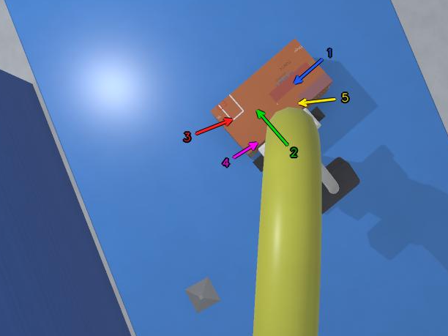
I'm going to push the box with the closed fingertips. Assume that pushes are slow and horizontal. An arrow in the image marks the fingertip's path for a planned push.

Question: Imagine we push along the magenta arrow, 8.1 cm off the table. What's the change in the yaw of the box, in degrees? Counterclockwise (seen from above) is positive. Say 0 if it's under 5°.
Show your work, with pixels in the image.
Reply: The push goes from (234, 157) to (256, 143).
In the image, it goes mostly right.
The center of mass is at (271, 101).
The push's line passes below the center of mass.
Pushing right, below the center of mass, turns it counterclockwise.
Answer: 8
